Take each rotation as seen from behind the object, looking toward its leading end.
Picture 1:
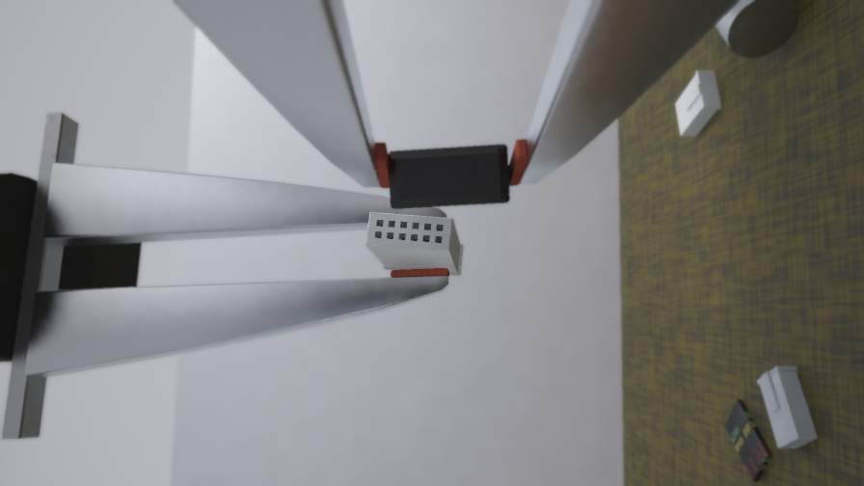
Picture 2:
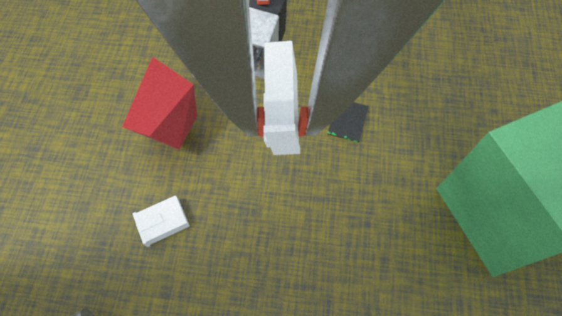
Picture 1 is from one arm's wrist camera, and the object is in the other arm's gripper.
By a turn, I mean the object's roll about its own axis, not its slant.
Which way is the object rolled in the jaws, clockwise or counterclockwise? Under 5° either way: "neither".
counterclockwise
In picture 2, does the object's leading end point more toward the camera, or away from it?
away
